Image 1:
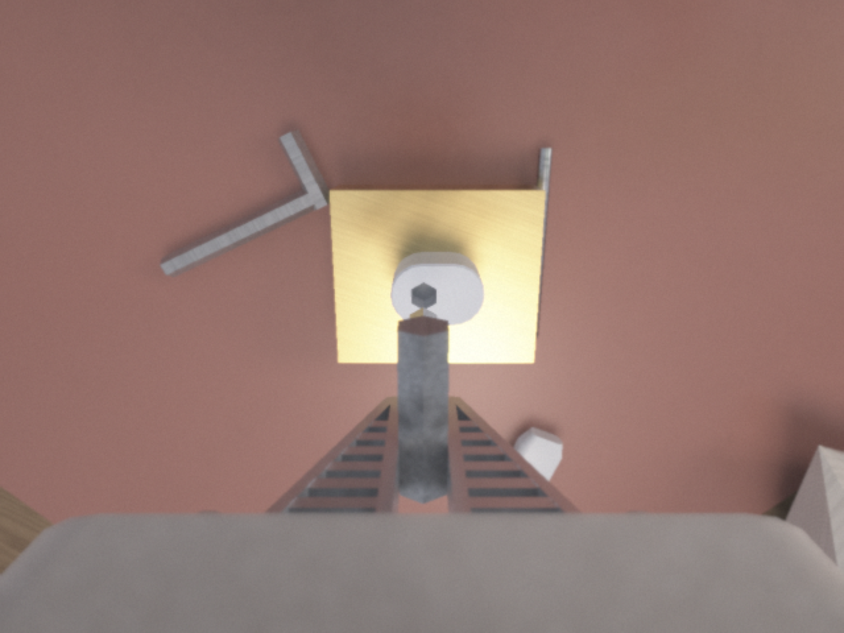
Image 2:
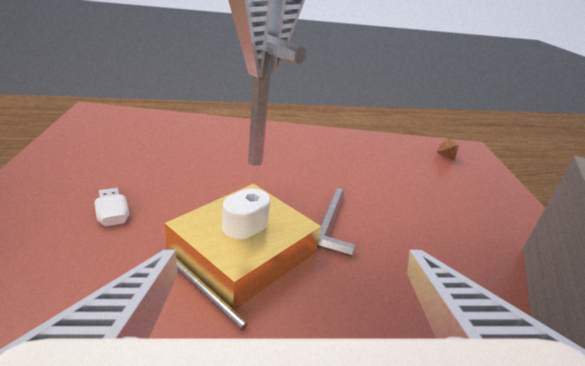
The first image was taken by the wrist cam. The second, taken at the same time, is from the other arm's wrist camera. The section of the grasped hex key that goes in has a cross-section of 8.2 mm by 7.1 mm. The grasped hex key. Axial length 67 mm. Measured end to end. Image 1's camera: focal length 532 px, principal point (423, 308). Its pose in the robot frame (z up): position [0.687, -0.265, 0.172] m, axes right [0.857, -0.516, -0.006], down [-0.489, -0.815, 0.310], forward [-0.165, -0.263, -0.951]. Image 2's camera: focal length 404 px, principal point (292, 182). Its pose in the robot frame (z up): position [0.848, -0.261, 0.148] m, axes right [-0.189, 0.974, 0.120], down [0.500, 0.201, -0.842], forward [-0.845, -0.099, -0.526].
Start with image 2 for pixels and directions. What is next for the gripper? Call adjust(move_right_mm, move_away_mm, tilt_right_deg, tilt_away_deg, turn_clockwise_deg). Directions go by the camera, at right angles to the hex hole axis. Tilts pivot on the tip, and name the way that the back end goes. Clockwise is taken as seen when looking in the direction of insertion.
adjust(0.1, -0.1, 0, 0, 0)
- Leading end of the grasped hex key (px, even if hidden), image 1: (423, 321)
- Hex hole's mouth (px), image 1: (423, 296)
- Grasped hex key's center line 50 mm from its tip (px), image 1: (423, 418)
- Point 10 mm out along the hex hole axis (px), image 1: (423, 306)
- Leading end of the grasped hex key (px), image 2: (255, 163)
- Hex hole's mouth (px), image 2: (252, 197)
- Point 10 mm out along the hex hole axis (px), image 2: (253, 182)
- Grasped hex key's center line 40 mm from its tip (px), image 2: (260, 91)
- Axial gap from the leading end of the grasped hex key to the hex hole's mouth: 22.4 mm
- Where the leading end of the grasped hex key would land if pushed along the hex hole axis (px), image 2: (252, 197)
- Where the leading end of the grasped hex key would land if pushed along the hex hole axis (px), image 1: (423, 296)
